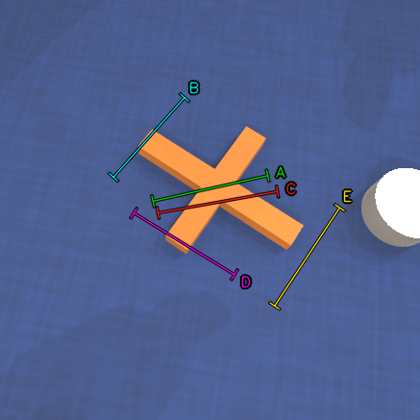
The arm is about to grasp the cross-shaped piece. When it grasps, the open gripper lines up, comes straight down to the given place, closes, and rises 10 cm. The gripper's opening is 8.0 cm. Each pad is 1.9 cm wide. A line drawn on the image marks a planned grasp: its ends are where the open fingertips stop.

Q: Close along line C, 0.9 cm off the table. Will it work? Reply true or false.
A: true
